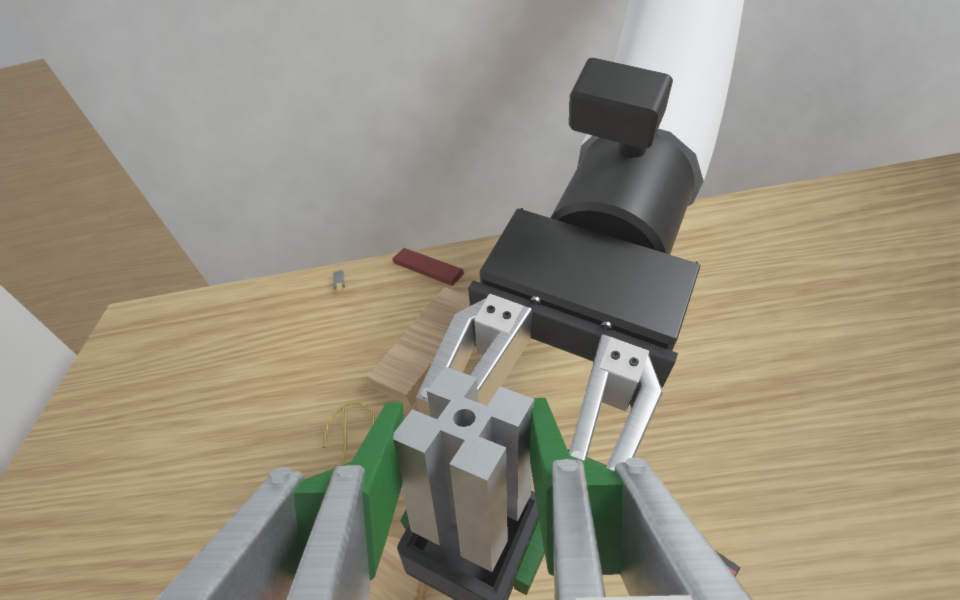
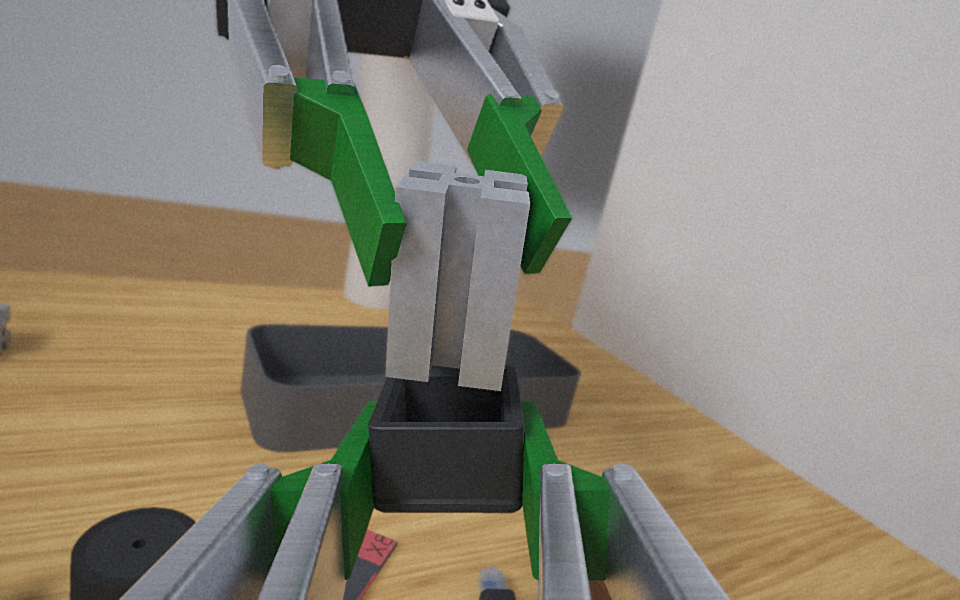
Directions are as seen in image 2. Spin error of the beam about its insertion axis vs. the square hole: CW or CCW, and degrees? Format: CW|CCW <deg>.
CW 2

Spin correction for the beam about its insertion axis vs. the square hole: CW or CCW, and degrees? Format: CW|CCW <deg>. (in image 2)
CCW 2

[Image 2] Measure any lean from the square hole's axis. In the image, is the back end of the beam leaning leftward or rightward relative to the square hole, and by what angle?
Rightward, 6°

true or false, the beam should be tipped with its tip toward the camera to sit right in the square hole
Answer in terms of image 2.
true

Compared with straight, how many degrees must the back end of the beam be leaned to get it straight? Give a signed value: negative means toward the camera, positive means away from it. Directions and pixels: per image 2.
+9°

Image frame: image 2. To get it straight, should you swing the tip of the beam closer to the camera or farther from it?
closer

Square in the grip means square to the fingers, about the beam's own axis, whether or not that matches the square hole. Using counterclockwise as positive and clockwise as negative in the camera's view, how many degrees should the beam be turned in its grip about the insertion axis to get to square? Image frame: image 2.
+28°

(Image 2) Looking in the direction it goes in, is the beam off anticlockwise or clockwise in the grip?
clockwise
